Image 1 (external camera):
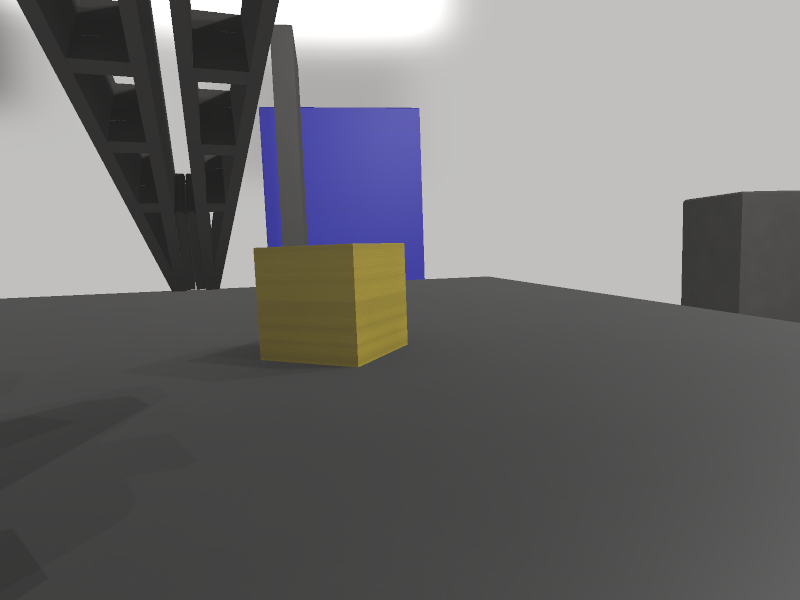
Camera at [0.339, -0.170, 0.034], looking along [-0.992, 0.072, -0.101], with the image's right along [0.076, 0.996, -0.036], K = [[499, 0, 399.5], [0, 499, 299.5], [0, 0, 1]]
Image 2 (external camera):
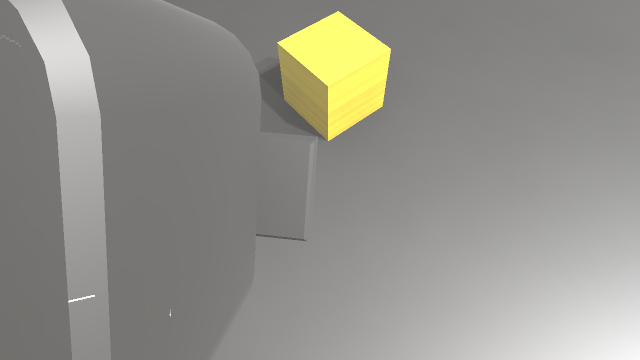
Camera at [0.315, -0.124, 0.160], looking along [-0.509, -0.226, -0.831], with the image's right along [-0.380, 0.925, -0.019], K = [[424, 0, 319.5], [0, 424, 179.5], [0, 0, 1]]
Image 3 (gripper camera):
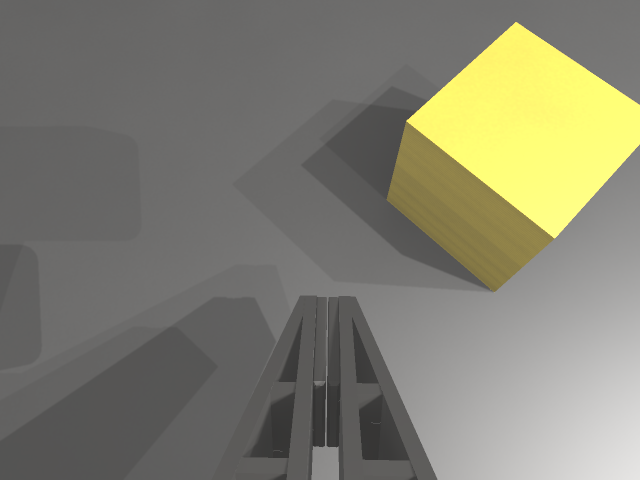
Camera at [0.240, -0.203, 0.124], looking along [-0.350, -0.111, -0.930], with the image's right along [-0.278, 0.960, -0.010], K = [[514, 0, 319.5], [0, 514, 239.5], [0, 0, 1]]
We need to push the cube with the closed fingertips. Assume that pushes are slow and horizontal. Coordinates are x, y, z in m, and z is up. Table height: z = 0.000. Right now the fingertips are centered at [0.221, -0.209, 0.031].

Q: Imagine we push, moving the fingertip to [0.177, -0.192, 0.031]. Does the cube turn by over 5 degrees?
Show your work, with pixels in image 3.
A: The push goes from [327, 324] to [461, 148].
In image 3, it goes mostly up.
The center of mass is at [504, 165]. Projected to the push's height, it's at [524, 134].
The push's line passes left of the center of mass.
Pushing up, left of the center of mass, turns it clockwise.
Answer: Yes
